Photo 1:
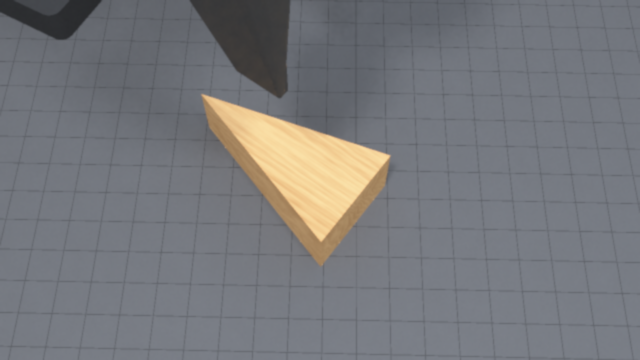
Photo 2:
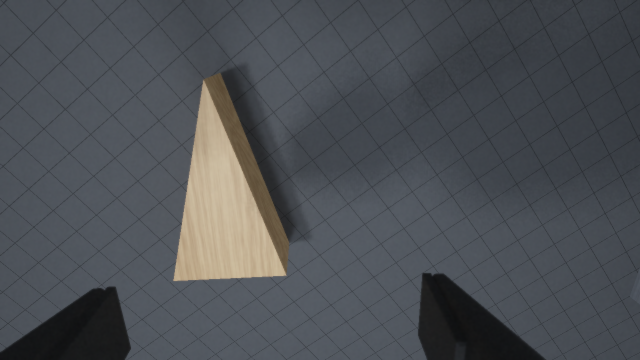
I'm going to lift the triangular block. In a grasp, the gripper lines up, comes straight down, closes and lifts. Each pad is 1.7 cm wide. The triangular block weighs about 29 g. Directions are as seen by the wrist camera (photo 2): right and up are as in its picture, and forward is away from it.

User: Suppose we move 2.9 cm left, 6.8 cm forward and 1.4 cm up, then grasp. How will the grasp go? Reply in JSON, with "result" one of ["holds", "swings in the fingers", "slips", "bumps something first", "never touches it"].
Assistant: {"result": "holds"}

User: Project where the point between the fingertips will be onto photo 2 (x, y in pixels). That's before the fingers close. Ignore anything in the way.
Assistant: (222, 218)

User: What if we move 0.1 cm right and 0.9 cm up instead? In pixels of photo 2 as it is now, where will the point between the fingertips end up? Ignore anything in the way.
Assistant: (275, 269)

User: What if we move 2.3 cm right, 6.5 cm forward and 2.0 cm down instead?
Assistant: (351, 305)

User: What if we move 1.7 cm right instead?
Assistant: (348, 310)

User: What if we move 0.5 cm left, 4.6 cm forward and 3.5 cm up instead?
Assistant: (274, 164)

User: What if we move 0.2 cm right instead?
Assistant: (280, 312)

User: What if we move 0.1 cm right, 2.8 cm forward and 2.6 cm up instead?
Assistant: (287, 194)

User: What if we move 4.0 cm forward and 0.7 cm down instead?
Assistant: (287, 289)
